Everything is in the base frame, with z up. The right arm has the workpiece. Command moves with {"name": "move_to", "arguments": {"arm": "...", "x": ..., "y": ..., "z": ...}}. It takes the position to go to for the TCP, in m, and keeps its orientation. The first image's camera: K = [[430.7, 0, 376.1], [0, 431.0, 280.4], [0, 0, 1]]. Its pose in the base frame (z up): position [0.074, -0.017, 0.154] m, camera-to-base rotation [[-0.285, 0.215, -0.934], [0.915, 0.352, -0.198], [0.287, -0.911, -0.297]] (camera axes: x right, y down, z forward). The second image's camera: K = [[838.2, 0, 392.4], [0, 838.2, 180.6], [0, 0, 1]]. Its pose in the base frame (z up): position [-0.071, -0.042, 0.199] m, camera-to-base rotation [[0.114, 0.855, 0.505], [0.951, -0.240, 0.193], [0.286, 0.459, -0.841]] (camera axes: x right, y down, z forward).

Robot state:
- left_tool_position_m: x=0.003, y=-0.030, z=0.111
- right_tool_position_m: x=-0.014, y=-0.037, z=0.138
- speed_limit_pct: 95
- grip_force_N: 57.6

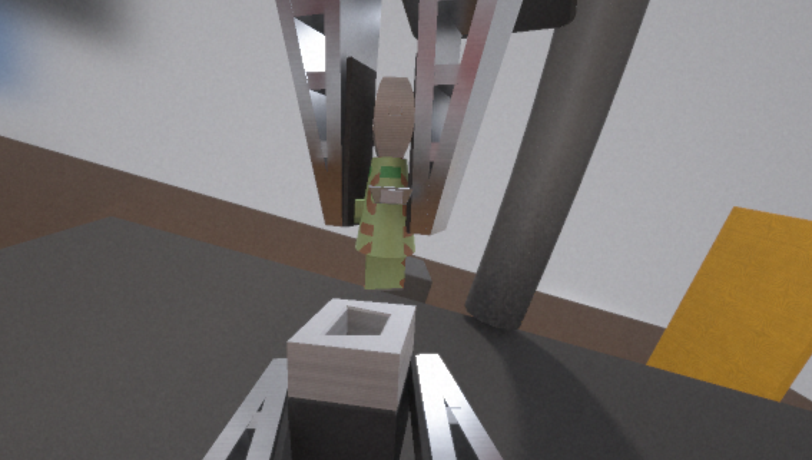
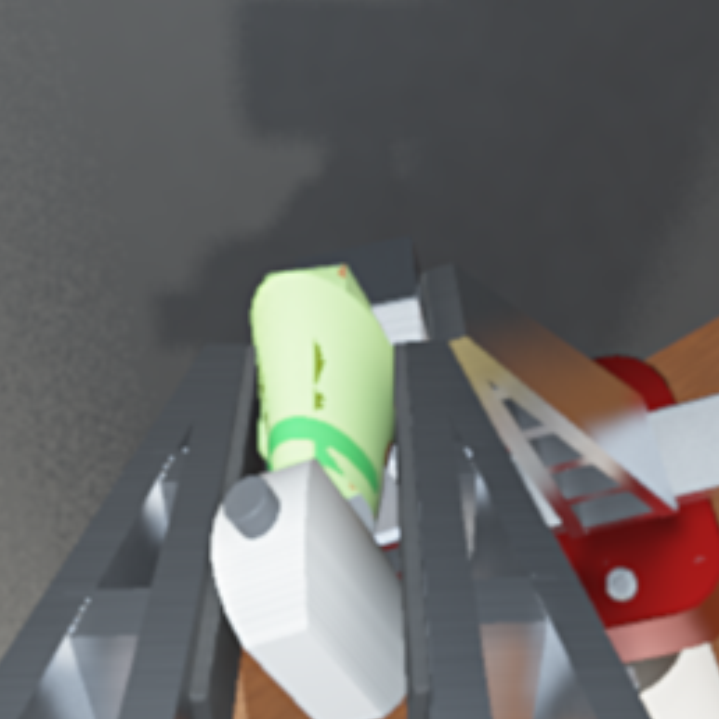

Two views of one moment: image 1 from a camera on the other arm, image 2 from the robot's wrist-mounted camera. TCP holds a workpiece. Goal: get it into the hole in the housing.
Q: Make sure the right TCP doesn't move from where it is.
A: {"name": "move_to", "arguments": {"arm": "right", "x": -0.014, "y": -0.037, "z": 0.138}}
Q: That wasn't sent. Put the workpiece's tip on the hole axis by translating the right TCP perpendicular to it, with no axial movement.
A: {"name": "move_to", "arguments": {"arm": "right", "x": 0.007, "y": -0.035, "z": 0.139}}
